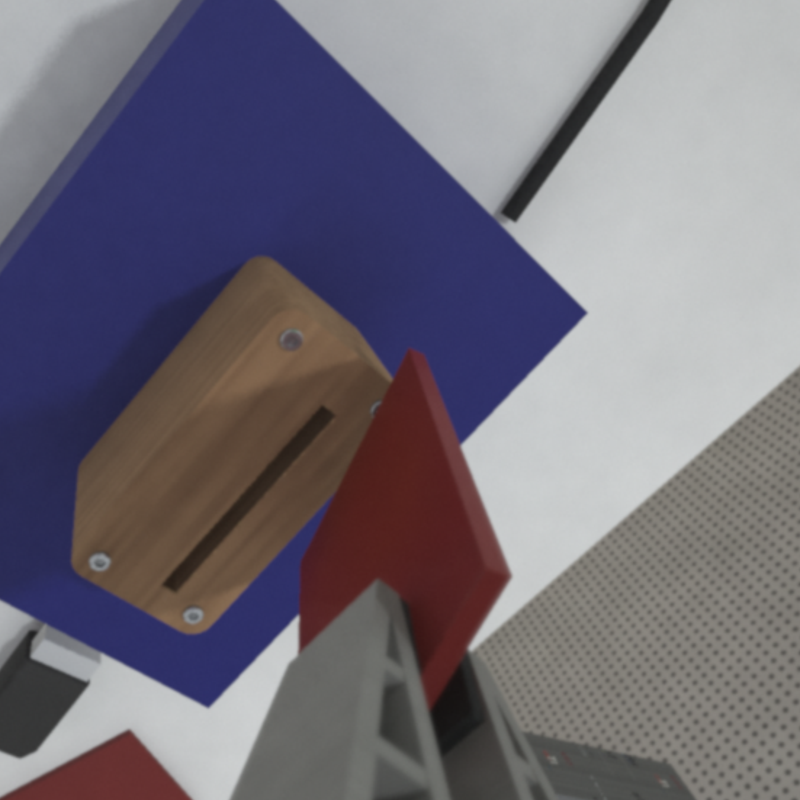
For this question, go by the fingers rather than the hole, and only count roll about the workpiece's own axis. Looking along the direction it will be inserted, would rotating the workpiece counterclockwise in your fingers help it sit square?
No
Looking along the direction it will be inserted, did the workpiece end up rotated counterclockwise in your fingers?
Yes
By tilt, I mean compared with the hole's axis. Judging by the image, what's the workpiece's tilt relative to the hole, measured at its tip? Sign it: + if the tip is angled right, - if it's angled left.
9°
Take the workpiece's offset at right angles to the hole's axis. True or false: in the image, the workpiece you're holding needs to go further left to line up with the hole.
True
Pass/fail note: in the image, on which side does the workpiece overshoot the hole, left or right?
Right
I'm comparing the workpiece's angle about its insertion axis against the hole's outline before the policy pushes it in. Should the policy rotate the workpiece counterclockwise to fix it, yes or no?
No.
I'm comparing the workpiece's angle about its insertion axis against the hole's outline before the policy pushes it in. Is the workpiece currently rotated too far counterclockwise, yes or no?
Yes.
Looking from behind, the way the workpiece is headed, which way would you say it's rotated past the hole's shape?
Counterclockwise.
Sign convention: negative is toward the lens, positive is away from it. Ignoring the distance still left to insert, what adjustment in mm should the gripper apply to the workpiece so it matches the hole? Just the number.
1.5
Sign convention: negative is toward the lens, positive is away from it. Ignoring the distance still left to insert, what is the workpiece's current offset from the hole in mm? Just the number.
-1.5
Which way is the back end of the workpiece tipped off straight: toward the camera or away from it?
The back end is tipped toward the camera.
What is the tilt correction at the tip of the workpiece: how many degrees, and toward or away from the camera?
8° toward the camera
